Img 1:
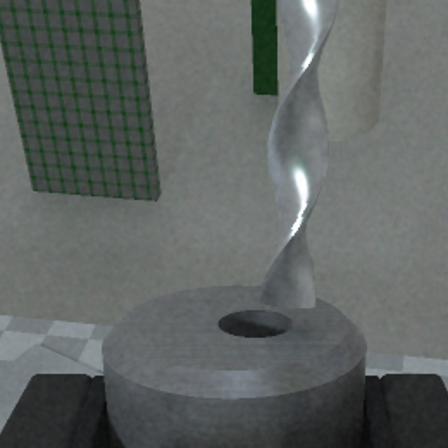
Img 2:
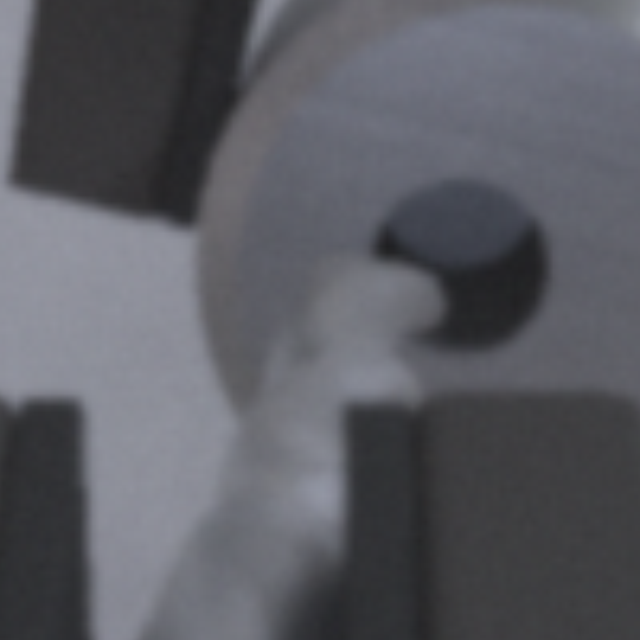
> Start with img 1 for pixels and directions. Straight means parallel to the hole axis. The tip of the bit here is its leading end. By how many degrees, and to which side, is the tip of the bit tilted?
3° to the left

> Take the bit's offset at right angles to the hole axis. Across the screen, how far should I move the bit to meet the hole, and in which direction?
3.2 mm to the left

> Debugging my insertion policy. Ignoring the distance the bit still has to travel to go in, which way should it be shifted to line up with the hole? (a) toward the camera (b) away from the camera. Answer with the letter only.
a
